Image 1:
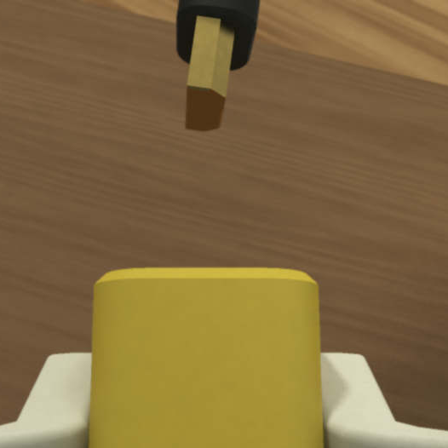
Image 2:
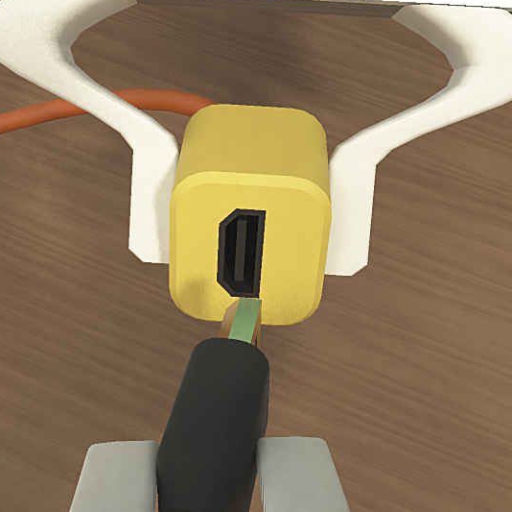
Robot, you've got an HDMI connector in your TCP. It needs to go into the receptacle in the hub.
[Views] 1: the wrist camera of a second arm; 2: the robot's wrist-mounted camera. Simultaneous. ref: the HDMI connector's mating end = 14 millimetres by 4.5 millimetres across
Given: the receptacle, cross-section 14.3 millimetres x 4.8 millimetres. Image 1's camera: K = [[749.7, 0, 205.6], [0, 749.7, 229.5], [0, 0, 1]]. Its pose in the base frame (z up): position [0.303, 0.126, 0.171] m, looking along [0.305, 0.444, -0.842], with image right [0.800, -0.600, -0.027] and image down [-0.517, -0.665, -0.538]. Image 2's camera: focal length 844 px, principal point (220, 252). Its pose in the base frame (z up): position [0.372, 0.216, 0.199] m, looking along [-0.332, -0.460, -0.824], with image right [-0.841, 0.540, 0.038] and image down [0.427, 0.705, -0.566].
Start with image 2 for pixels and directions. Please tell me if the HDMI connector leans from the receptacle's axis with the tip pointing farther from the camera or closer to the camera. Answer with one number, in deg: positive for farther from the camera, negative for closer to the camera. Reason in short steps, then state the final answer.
If it were straight, the HDMI connector would be seen about 41° from end-on
It's seen about 41° from end-on
Its tail end leans 41 - 41 = 0°
So: 0
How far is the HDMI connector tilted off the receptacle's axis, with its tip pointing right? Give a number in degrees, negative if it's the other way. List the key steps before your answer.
Tip at (243, 339)
20 mm back along its center line: (212, 455)
If it were straight, that would be at (235, 459)
The difference has a component of 23.8 px left
At about 9.07 px/mm, that's 23.8 / 9.07 = 2.6 mm
Its tail end leans asin(2.6 / 20) = 7° that way, so its tip points right
So: 7
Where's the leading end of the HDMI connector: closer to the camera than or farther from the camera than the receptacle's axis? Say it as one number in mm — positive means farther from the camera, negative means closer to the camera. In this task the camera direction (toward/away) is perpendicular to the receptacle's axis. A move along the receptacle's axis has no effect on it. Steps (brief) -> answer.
Image 2: tip at (243, 339), receptacle at (240, 254)
Image 1: tip at (204, 112), receptacle at (215, 285)
Let g be the gap along the axis, d the offset away from image 2's camera, and s the offset to the right in image 2
s ≈ 1.3 mm
In image 2 it looks 10.9 mm out along the axis: 0.58 g + 0.81 d - 0.01 s = 10.9
In image 1 it looks 20.7 mm out along the axis: 0.99 g - 0.14 d = 20.7
Solving: g = 20.7 mm, d = -1.4 mm
So: -1.4
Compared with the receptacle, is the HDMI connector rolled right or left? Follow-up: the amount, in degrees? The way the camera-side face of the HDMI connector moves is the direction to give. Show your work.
Across its tip, its midline runs from (226, 337) to (260, 341)
Matched to the receptacle, that would run from (226, 336) to (260, 342)
So it's rolled about 2° left
So: left, 2 degrees
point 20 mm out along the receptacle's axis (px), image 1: (215, 122)
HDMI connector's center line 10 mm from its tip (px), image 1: (214, 36)
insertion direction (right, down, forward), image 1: [0.00, 0.98, -0.22]
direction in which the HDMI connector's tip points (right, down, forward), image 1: [-0.13, 0.97, -0.21]
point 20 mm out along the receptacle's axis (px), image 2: (233, 342)
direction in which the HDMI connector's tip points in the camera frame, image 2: [0.20, -0.56, 0.81]
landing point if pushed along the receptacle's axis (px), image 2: (249, 247)
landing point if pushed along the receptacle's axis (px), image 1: (204, 283)
